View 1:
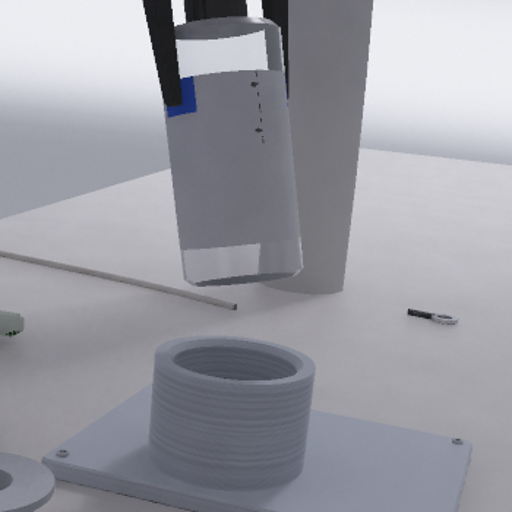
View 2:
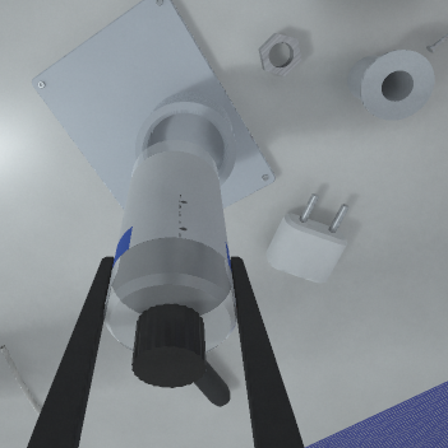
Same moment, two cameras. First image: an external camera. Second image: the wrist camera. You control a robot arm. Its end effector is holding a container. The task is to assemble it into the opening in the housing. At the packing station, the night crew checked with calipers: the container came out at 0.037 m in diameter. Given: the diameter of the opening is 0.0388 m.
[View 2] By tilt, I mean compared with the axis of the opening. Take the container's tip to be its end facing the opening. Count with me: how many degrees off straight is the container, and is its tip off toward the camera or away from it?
12 degrees, toward the camera.

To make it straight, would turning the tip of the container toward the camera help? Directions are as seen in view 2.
No

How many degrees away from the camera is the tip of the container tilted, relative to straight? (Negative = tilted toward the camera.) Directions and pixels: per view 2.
-12°

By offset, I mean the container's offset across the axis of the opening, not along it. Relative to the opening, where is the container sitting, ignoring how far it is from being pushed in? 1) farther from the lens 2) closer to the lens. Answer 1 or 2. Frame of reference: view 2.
1

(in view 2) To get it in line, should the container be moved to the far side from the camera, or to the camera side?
To the camera side, 3.3 mm.

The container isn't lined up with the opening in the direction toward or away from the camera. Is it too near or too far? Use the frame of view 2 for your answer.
Too far

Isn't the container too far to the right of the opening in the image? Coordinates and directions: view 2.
No

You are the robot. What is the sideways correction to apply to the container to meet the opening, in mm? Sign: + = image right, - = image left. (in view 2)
+2.0 mm

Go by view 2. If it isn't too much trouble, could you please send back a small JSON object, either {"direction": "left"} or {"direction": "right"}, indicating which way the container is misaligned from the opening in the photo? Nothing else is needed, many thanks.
{"direction": "left"}

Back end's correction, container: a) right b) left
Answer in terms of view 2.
b

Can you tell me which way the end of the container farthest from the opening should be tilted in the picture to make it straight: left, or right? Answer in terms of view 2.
Left
